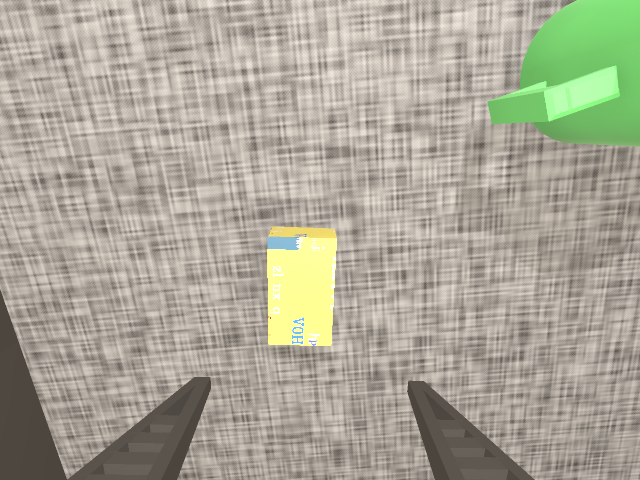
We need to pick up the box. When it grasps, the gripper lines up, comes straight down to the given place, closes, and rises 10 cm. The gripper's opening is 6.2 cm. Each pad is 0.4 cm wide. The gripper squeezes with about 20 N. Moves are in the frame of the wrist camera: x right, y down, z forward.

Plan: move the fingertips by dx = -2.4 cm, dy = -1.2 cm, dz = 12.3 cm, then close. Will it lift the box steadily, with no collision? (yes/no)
no
